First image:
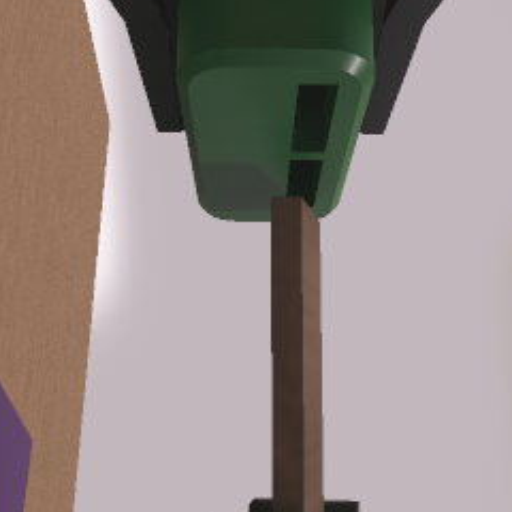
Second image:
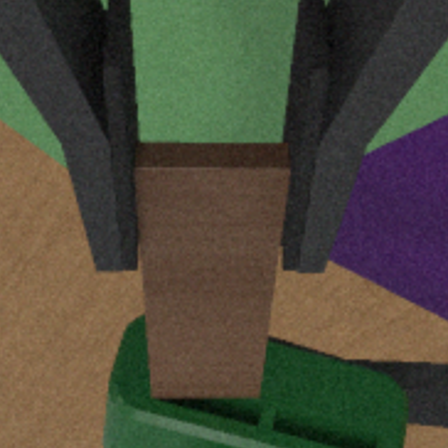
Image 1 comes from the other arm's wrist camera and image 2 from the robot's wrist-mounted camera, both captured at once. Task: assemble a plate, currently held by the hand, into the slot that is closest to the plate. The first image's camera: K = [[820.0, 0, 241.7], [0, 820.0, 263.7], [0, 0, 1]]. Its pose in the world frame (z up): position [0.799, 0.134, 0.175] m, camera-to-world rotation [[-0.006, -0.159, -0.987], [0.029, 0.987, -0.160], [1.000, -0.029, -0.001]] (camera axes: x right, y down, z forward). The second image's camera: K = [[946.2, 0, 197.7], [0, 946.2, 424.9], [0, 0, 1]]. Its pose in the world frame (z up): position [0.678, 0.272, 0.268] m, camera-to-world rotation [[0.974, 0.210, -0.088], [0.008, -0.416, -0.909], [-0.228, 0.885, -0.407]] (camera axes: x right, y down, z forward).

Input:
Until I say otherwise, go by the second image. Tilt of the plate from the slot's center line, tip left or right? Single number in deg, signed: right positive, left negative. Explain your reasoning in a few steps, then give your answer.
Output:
Tip at (205, 387)
50 mm back along its center line: (210, 229)
If it were straight, that would be at (251, 236)
The difference has a component of 41.7 px left
At about 6.55 px/mm, that's 41.7 / 6.55 = 6.4 mm
Its tail end leans asin(6.4 / 50) = 7° that way, so its tip points right
=> 7

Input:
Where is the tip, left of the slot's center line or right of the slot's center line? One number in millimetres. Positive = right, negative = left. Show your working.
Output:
Tip at (205, 387), slot at (209, 401)
Gap along the axis ≈ 4.0 mm
Pushed straight in, it lands at (202, 396)
Its miss has a component of 8.0 px left
Scale that way ≈ 4.91 px/mm
Offset = 8.0 / 4.91 = 1.6 mm
=> -1.6

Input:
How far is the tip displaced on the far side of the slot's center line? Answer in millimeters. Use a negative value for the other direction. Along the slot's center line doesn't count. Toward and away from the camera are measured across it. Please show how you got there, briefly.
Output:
The second image: tip at (205, 387), slot at (209, 401)
The first image: tip at (297, 210), slot at (302, 185)
Let g be the gap along the axis, d the offset away from the second image's camera, and s the offset to the right in the second image
s ≈ -1.6 mm
In the second image it looks 2.6 mm out along the axis: 0.47 g + 0.88 d + 0.01 s = 2.6
In the first image it looks 4.3 mm out along the axis: 0.93 g - 0.04 d - 0.37 s = 4.3
Solving: g = 4.0 mm, d = 0.8 mm
=> 0.8

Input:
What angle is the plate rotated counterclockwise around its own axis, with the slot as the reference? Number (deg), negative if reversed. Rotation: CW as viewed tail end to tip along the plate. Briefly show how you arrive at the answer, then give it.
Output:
Across its tip, its midline runs from (152, 386) to (258, 387)
Matched to the slot, that would run from (153, 376) to (257, 397)
So it's rolled about 13° counterclockwise
=> 13

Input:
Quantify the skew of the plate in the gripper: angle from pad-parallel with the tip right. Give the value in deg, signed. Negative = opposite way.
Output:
0

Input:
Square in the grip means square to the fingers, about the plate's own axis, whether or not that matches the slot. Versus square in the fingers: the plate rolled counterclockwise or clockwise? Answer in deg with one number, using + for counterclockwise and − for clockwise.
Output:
0
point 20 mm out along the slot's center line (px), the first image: (303, 298)
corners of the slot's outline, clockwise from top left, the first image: (290, 159), (323, 160), (313, 207), (284, 207)
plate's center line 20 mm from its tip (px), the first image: (298, 326)
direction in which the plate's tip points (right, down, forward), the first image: [0.00, -0.99, 0.15]
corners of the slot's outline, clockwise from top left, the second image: (160, 377), (263, 404), (258, 426), (154, 399)
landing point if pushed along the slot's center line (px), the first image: (297, 188)
